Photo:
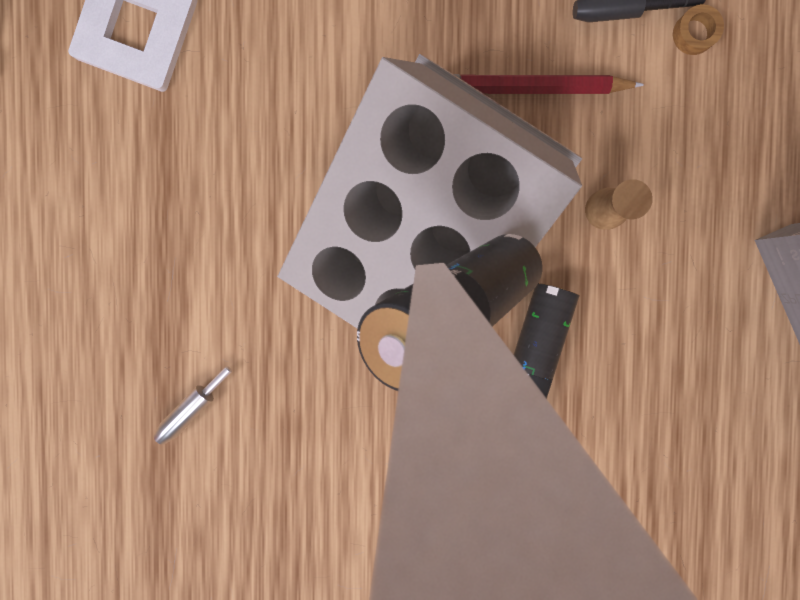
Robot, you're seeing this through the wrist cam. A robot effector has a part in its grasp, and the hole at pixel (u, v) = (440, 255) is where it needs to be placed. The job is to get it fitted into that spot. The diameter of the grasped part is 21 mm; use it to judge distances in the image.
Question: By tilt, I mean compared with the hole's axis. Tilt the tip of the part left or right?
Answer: Left

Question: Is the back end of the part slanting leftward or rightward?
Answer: It slants leftward.

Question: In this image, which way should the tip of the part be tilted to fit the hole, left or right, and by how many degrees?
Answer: Left, 17 degrees

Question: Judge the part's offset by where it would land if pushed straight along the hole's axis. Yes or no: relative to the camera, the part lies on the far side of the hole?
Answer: No

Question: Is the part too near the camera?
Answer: Yes

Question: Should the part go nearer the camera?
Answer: No

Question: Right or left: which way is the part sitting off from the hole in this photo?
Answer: right
